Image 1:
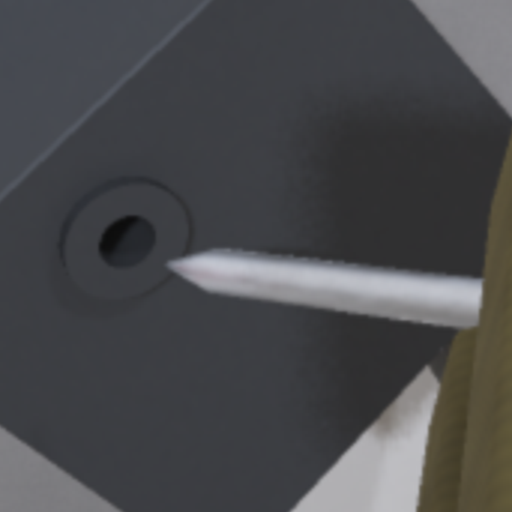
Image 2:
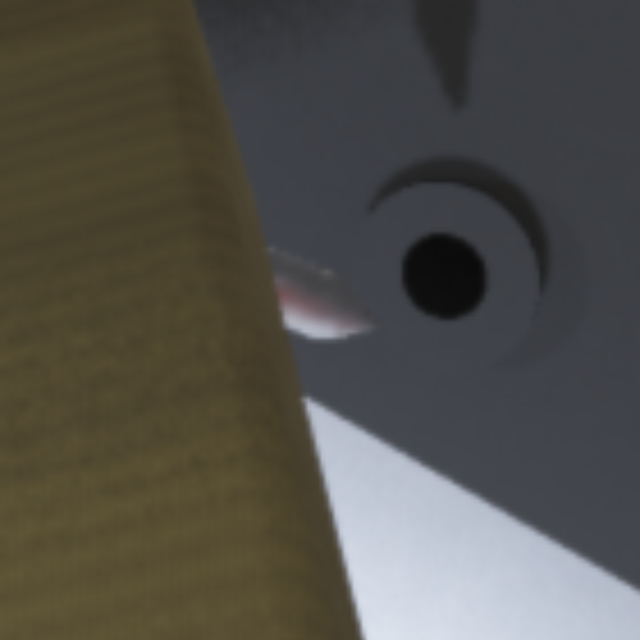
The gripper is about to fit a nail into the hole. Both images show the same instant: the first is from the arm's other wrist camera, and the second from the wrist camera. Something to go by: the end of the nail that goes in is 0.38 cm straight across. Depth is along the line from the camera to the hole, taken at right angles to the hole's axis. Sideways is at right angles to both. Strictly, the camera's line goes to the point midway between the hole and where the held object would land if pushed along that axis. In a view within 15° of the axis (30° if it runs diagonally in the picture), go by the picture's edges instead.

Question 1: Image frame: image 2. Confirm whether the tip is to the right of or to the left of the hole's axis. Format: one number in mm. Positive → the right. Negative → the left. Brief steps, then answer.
Tip at [373, 324], hole at [444, 276]
Gap along the axis ≈ 11.7 mm
Pushed straight in, it lands at [394, 290]
Its miss has a component of 50.1 px to the left
Scale that way ≈ 15.99 px/mm
Offset = 50.1 / 15.99 = 3.1 mm
Answer: -3.1

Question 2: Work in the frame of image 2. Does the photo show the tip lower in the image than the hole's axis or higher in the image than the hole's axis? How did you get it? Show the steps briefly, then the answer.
Tip at [373, 324], hole at [444, 276]
Gap along the axis ≈ 11.7 mm
Pushed straight in, it lands at [394, 290]
Its miss has a component of 17.3 px toward the bottom of the picture
Scale that way ≈ 16.11 px/mm
Offset = 17.3 / 16.11 = 1.1 mm
Answer: Lower

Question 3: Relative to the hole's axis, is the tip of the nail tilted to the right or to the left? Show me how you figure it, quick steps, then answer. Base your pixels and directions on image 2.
Tip at [373, 324]
10 mm back along its center line: [285, 289]
If it were straight, that would be at [351, 358]
The difference has a component of 68.0 px to the left
At about 18.03 px/mm, that's 68.0 / 18.03 = 3.8 mm
Its rear end leans asin(3.8 / 10) = 22° that way, so its tip points to the right
Answer: Right

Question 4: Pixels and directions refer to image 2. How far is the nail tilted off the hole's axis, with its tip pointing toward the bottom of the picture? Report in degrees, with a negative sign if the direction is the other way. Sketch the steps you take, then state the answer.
Tip at [373, 324]
10 mm back along its center line: [285, 289]
If it were straight, that would be at [351, 358]
The difference has a component of 59.8 px toward the top of the picture
At about 18.45 px/mm, that's 59.8 / 18.45 = 3.2 mm
Its rear end leans asin(3.2 / 10) = 19° that way, so its tip points toward the bottom of the picture
Answer: +19
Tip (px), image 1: [169, 264]
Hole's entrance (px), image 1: [127, 242]
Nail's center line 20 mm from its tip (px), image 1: [345, 287]
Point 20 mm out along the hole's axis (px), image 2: [412, 336]
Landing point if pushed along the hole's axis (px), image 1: [129, 209]
